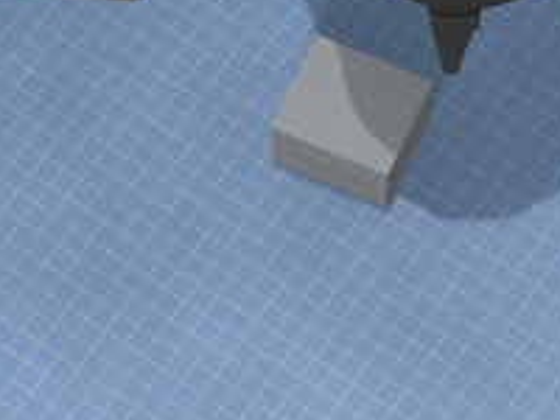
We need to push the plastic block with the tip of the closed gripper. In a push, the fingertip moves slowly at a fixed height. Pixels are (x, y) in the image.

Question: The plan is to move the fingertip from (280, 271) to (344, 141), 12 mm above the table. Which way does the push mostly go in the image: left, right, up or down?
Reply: up

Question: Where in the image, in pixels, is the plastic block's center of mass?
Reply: (352, 122)

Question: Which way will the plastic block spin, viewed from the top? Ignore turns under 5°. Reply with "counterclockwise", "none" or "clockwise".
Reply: none
